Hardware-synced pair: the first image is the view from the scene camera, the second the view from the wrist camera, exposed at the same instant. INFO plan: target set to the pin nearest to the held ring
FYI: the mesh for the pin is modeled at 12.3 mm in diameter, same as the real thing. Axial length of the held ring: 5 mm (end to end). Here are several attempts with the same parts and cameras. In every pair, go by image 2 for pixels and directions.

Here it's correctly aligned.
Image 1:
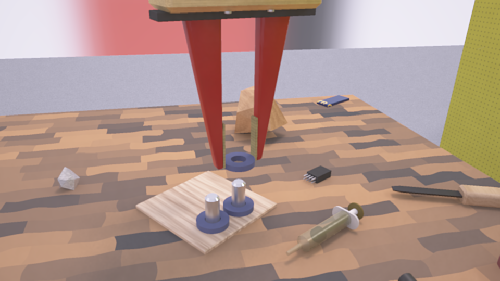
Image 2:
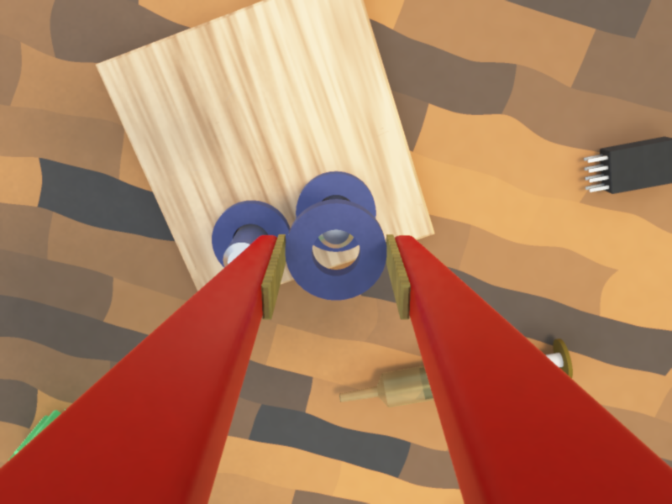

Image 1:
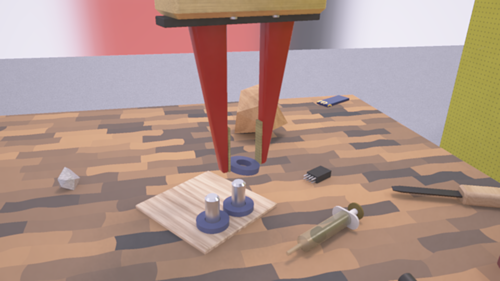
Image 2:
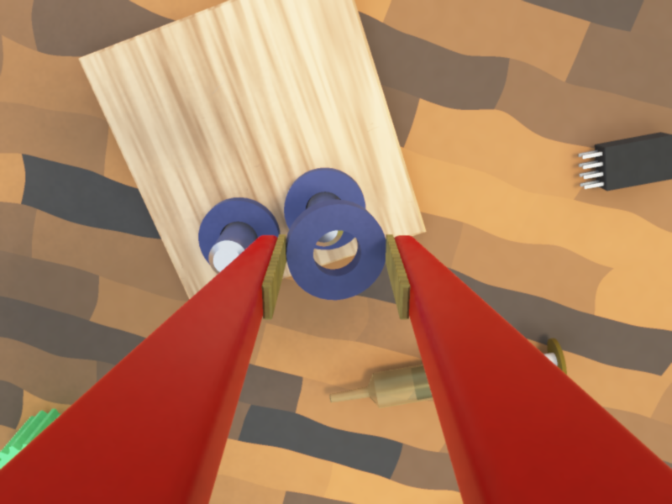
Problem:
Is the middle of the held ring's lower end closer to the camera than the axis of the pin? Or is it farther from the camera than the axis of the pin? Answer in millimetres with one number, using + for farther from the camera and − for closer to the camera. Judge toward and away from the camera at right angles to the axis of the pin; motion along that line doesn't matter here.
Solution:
+1.5

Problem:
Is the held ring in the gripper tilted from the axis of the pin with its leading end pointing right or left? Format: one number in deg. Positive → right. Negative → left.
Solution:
-9

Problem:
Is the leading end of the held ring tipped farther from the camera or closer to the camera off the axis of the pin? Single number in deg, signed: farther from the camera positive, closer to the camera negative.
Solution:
-1
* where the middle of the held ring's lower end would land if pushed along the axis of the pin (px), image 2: (334, 234)
